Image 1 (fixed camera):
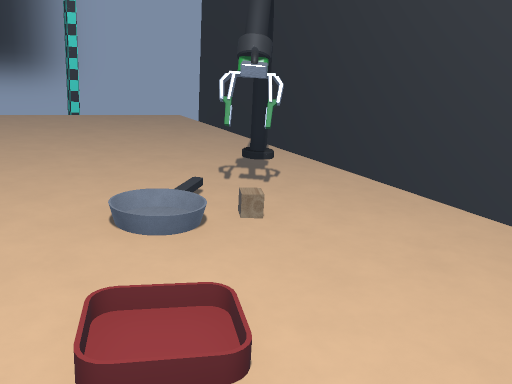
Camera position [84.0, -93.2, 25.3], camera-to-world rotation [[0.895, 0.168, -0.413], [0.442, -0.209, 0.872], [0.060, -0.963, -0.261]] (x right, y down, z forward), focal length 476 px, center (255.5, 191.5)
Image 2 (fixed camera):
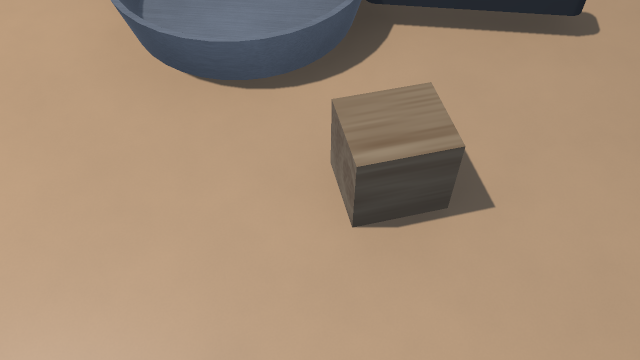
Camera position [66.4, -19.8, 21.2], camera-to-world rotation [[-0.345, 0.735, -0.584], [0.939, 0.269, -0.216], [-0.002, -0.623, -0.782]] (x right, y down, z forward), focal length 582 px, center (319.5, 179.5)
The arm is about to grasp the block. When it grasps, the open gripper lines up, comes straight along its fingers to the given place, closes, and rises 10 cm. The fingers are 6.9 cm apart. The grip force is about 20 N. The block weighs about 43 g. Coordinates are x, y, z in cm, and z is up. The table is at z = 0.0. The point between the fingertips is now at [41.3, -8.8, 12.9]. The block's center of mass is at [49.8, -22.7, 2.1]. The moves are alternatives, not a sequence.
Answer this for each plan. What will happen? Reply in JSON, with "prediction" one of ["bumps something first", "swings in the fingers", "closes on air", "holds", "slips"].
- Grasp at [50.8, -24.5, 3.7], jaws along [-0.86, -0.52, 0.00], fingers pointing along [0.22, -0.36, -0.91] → {"prediction": "holds"}
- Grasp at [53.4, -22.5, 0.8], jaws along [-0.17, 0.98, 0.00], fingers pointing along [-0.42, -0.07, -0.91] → {"prediction": "closes on air"}
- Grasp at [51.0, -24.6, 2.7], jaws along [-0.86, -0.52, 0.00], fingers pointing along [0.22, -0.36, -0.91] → {"prediction": "holds"}
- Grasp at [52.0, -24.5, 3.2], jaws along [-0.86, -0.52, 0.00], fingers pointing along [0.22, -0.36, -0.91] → {"prediction": "holds"}
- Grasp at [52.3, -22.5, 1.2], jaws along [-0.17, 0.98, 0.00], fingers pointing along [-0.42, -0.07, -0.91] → {"prediction": "slips"}
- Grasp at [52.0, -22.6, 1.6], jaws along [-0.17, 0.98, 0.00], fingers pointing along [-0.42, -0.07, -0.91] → {"prediction": "slips"}
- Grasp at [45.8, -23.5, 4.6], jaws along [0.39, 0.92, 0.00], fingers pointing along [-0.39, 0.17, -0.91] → {"prediction": "closes on air"}
